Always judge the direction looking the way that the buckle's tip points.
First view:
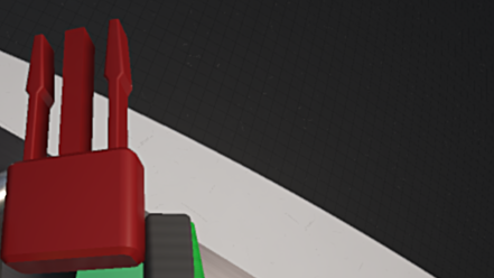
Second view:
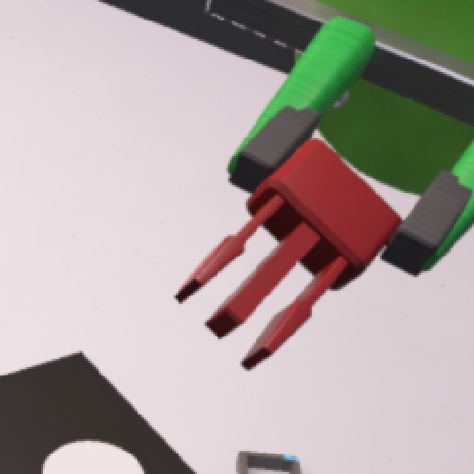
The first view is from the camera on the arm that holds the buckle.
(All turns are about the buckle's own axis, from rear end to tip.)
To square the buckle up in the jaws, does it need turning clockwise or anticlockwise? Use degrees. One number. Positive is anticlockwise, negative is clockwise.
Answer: -20

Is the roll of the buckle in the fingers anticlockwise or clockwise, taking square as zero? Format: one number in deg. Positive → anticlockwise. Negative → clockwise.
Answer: 20

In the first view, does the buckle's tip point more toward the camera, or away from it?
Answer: away
